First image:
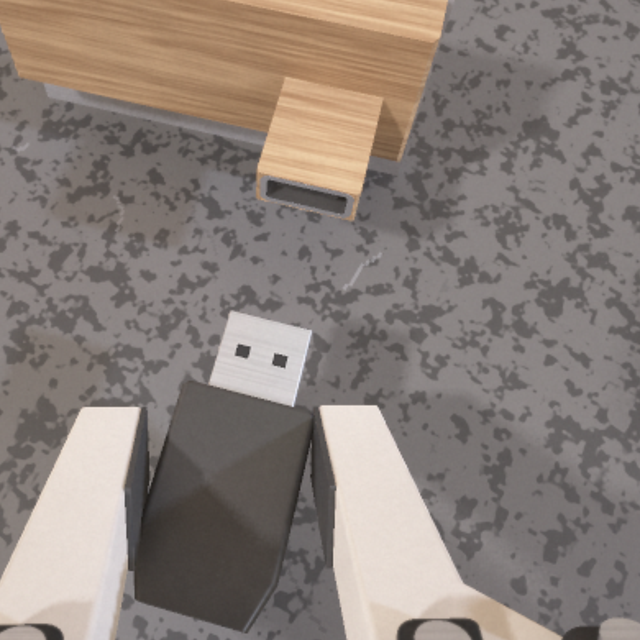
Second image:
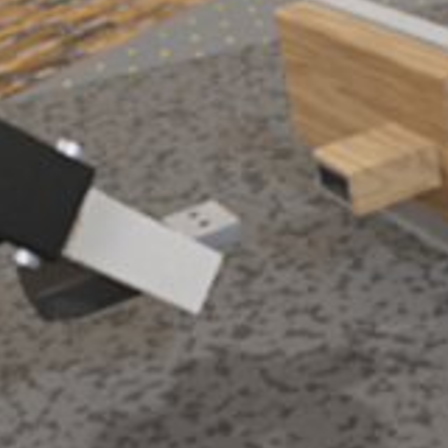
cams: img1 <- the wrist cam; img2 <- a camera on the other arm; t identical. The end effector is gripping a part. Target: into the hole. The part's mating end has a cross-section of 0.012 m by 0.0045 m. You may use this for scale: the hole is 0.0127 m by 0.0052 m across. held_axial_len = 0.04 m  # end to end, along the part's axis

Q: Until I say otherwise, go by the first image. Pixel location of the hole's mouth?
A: (306, 197)
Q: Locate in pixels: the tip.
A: (270, 325)
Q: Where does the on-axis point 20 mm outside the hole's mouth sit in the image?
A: (274, 310)
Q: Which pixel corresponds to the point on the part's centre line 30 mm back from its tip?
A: (213, 536)
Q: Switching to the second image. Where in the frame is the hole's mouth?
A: (333, 182)
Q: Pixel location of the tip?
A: (228, 220)
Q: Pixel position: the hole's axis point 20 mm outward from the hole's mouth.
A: (240, 216)
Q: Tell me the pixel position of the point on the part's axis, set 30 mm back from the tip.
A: (79, 275)
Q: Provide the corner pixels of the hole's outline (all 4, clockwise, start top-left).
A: (316, 161), (347, 179), (351, 204), (320, 185)
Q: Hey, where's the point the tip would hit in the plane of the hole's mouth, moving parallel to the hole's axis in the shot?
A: (333, 182)
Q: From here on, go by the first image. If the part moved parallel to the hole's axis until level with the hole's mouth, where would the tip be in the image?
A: (305, 196)
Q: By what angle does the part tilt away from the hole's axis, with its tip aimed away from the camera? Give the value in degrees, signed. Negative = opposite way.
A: 0
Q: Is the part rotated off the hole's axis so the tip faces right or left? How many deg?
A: 0°
